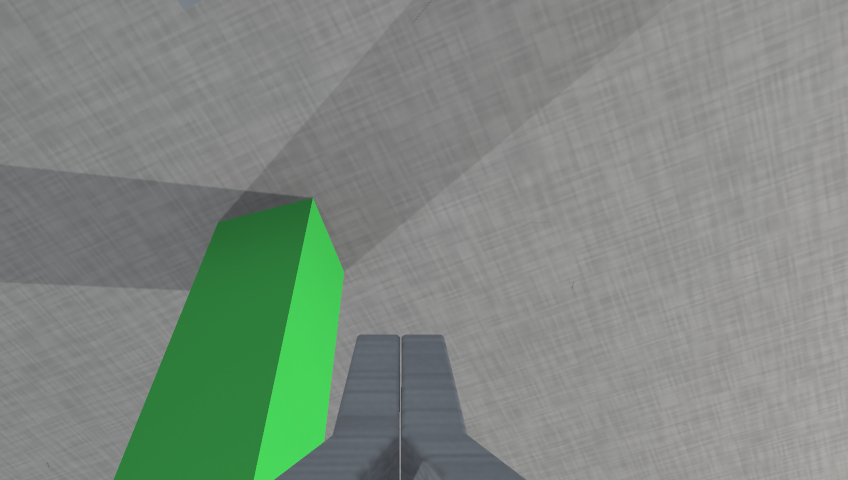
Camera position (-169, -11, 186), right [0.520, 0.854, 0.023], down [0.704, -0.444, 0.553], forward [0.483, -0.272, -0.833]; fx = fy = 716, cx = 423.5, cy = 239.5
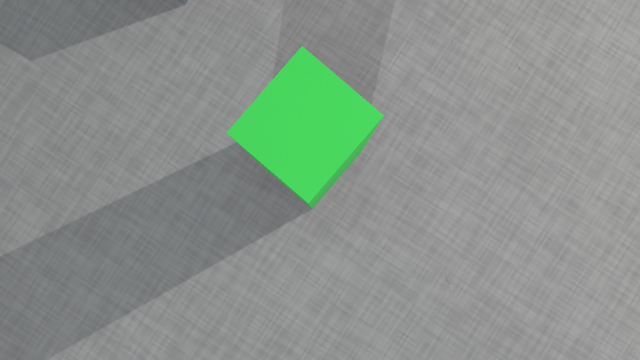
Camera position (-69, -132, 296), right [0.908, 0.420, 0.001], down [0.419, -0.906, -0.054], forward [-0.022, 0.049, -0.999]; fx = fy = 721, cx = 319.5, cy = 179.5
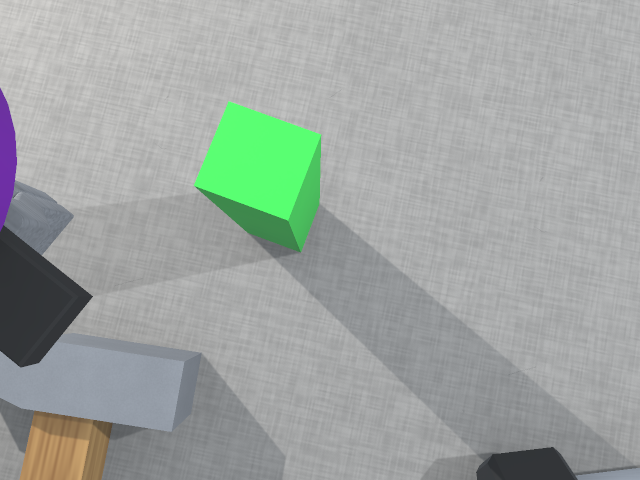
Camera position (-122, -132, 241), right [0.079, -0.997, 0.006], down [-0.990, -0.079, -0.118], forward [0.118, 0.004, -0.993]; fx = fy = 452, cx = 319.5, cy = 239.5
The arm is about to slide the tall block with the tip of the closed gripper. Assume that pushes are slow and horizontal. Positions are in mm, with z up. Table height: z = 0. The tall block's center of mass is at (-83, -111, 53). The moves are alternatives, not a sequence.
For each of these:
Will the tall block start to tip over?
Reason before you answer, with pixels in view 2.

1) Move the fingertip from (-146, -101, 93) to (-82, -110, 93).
Center of mass: (308, 144)
Path: (120, 9) to (309, 131)
The push is 93 mm up, and the edge of the base is 15 mm past the center of mass.
Tipping takes table friction over about 0.2, and most tables have more.
Answer: Yes

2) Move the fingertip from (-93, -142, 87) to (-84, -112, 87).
Center of mass: (308, 144)
Path: (227, 217) to (300, 133)
The push is 87 mm up, and the edge of the base is 15 mm past the center of mass.
Tipping takes table friction over about 0.2, and most tables have more.
Answer: Yes
